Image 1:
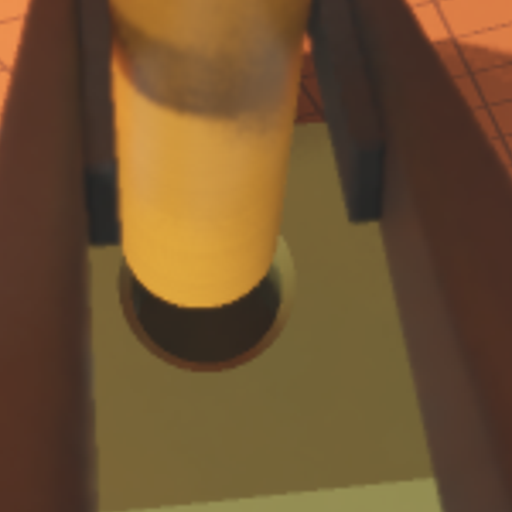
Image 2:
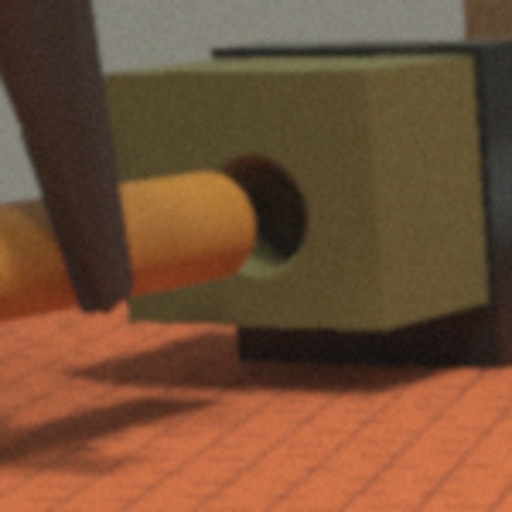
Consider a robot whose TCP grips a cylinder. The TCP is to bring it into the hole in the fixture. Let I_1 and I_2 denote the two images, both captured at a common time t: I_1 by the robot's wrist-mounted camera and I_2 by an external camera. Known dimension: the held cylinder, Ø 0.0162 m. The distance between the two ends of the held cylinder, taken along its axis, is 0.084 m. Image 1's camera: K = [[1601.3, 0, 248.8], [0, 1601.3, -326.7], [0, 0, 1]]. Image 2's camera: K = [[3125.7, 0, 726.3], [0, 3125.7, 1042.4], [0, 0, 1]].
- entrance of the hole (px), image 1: (207, 280)
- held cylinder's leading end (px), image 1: (200, 227)
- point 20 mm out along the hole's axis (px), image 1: (210, 203)
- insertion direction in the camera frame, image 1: [-0.04, 0.67, 0.74]
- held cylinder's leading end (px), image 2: (211, 225)
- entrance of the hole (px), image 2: (257, 216)
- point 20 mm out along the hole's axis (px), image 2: (186, 230)
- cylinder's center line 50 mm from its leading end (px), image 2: (12, 260)
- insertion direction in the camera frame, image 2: [0.42, -0.33, 0.84]
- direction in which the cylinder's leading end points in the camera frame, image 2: [0.43, -0.32, 0.85]
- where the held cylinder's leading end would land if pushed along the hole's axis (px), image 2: (262, 215)
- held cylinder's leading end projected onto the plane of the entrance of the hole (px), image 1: (198, 283)

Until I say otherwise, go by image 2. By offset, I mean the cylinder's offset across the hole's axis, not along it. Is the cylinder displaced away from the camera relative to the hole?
No

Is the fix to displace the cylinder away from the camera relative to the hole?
Yes

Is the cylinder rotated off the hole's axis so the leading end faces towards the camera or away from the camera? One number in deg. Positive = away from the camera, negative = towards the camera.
0

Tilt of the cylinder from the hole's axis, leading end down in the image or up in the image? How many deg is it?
down, 1°

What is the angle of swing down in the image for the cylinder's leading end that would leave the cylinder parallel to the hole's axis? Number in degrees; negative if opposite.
-1

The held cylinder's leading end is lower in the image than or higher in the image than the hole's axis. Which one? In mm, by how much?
0.0 mm
